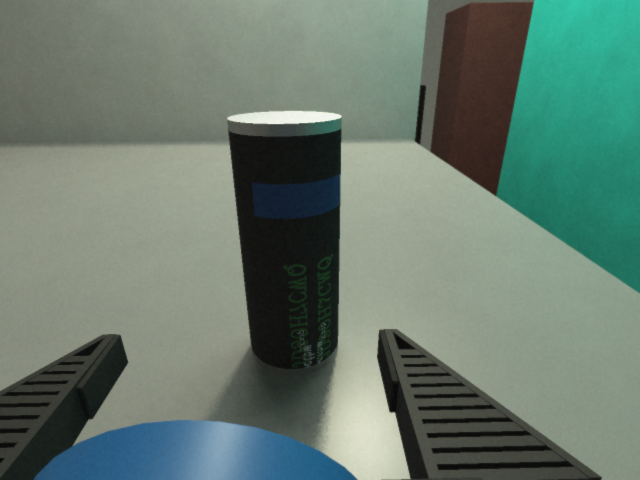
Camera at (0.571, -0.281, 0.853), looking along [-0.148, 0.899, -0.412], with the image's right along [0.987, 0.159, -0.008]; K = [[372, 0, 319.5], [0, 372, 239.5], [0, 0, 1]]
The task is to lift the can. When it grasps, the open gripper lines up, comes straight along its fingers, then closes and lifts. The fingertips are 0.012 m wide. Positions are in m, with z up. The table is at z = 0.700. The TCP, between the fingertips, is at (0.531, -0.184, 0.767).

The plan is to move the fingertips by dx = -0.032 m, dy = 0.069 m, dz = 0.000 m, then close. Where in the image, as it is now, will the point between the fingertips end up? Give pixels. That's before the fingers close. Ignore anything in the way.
(236, 251)

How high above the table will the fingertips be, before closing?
0.067 m

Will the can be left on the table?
Yes
